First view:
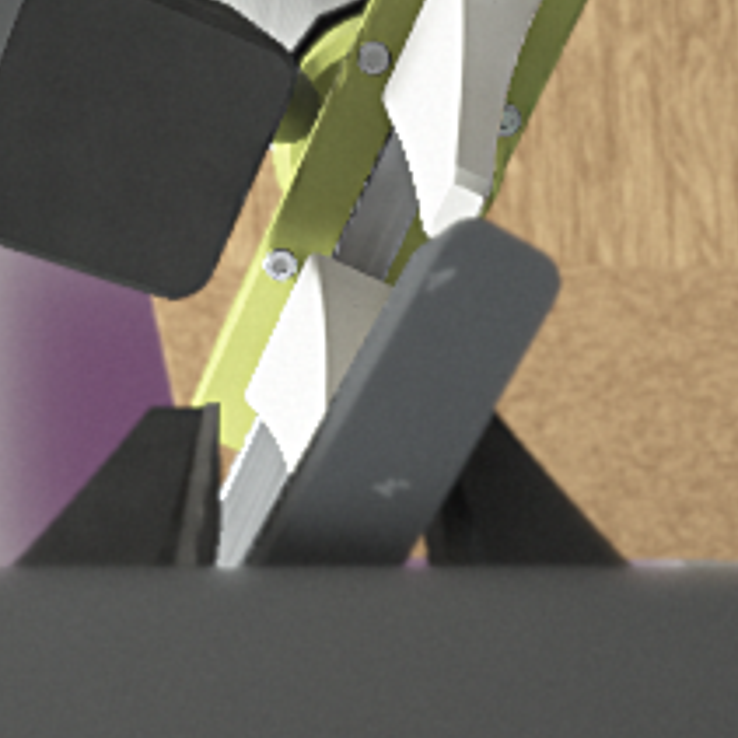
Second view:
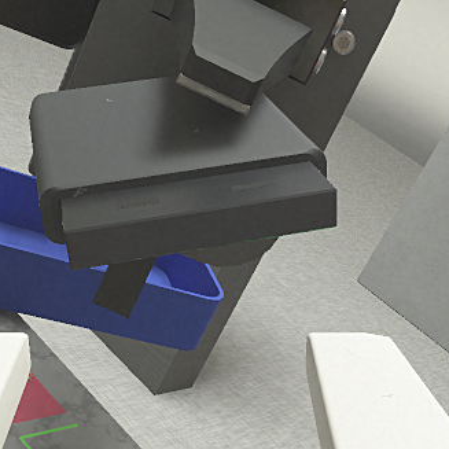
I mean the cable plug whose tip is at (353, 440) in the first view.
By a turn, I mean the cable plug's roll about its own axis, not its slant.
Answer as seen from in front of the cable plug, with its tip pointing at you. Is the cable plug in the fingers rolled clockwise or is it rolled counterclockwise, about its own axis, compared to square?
Counterclockwise
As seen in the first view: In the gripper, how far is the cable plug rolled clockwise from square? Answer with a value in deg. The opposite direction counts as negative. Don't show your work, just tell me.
29
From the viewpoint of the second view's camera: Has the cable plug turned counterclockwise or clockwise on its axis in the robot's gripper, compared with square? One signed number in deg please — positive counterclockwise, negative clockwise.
29
